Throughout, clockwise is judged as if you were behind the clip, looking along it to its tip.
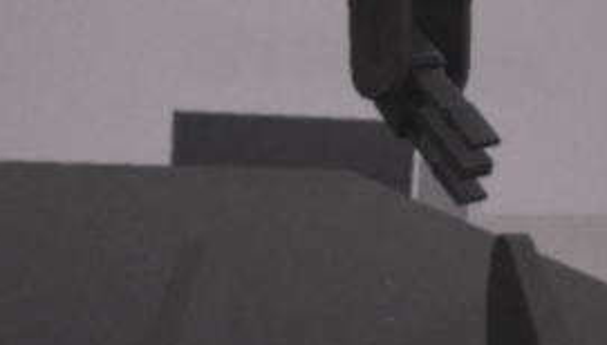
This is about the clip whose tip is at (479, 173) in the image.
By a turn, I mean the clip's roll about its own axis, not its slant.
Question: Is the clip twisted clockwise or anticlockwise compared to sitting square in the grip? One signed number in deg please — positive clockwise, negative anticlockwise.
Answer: 20
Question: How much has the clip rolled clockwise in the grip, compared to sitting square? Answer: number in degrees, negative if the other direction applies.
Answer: 20
